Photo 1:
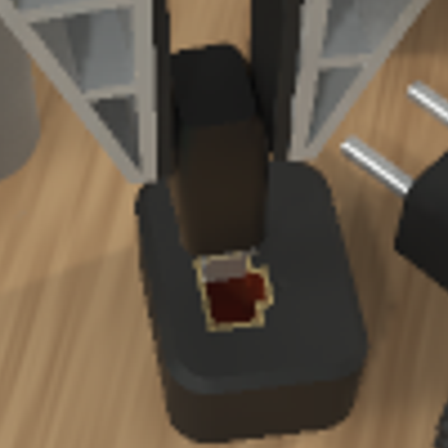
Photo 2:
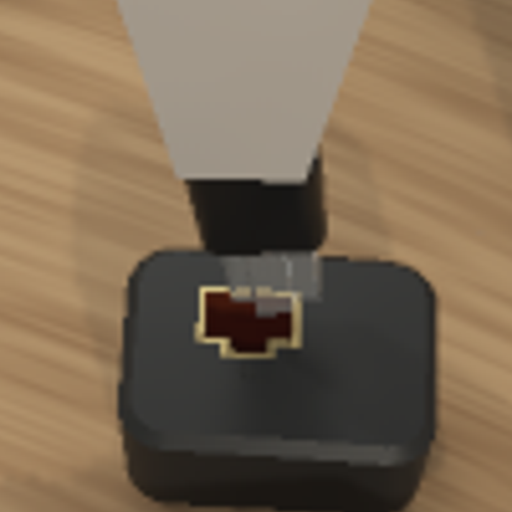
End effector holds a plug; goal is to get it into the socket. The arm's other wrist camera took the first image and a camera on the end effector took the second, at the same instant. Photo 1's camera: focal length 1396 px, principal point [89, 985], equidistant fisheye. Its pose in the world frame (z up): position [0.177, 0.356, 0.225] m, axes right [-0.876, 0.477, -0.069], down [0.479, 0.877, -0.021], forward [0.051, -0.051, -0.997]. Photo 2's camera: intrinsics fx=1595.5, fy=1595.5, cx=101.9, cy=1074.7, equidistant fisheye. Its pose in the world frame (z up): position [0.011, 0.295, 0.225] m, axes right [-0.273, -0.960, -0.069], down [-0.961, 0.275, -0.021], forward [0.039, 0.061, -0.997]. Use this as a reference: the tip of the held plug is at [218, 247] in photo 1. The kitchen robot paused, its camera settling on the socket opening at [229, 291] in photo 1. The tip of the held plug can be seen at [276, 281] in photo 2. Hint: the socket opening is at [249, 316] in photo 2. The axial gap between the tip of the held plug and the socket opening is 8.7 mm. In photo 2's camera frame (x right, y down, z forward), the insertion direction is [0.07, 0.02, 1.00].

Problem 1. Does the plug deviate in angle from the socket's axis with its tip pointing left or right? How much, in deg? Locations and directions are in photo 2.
Right, 8°
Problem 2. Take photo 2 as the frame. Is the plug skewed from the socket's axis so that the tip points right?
Yes
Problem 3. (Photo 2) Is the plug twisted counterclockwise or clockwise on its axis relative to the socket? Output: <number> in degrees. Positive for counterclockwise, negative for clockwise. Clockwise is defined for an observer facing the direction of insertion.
+2
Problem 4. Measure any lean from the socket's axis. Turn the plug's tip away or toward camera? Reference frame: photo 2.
away
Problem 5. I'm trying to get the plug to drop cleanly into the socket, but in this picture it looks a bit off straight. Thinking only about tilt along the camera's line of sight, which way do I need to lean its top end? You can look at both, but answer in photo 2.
Toward the camera
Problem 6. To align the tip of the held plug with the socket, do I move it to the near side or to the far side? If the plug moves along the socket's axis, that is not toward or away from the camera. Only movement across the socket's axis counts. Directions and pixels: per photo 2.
Near side
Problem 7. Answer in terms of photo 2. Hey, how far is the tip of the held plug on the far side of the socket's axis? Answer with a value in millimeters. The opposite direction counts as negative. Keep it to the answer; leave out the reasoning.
+1
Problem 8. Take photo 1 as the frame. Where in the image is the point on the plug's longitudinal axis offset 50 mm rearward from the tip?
[211, 94]
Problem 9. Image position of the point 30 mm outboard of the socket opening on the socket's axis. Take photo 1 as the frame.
[233, 190]
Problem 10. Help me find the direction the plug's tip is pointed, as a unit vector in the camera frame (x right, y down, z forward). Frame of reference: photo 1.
[0.10, -0.12, 0.99]
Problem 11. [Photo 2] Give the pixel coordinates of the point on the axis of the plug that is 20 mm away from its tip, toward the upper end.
[259, 196]
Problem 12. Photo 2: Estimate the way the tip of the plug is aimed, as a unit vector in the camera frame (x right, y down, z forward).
[0.20, 0.08, 0.98]
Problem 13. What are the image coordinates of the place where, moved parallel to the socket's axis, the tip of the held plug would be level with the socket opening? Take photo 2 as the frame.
[274, 310]
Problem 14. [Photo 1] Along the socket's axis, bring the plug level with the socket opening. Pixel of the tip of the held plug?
[217, 274]
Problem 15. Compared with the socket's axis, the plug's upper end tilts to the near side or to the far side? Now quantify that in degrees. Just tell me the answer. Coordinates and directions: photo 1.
Near side, 8°
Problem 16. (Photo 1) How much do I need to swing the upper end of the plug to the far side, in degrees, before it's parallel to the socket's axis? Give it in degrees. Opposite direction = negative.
+8
